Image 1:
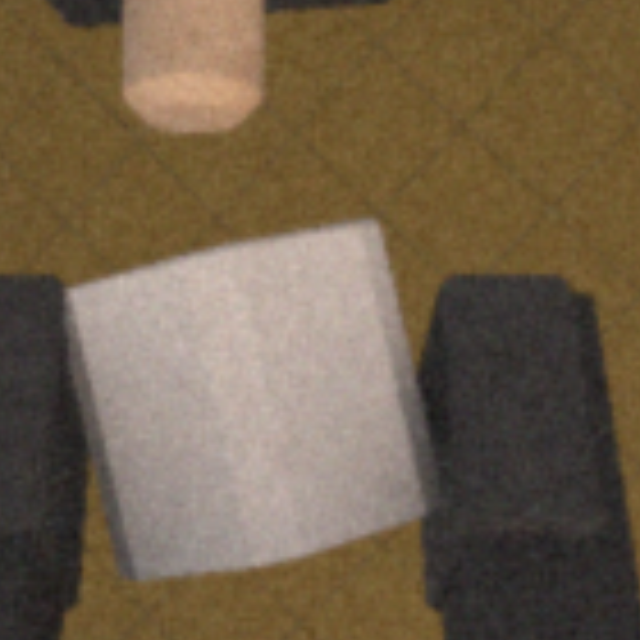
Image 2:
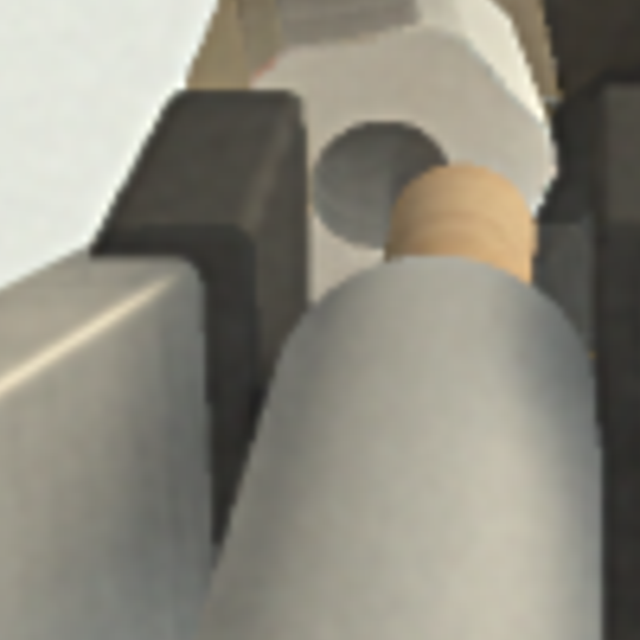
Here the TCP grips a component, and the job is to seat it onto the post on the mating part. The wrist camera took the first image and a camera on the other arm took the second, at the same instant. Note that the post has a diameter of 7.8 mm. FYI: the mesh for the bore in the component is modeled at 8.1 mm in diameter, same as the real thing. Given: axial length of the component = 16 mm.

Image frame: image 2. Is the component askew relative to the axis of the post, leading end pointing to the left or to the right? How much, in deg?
right, 12°
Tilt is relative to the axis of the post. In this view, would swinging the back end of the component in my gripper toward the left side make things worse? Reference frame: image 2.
Yes
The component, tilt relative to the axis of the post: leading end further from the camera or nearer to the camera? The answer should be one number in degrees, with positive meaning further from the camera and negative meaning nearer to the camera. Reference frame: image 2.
10
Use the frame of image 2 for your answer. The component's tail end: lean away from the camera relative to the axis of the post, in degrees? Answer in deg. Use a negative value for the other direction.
-10
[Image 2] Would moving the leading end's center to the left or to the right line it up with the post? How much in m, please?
right, 0.0049 m
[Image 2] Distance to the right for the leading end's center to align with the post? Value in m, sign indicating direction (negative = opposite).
0.0049
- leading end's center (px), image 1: (218, 261)
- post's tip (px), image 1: (192, 118)
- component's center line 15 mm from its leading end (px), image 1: (277, 510)
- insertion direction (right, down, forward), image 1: [0.00, -0.99, 0.15]
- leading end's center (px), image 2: (380, 185)
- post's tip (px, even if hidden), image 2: (462, 227)
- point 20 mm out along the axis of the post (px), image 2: (475, 137)
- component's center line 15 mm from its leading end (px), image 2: (353, 74)
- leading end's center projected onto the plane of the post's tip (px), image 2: (372, 219)
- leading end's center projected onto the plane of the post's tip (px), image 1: (219, 143)
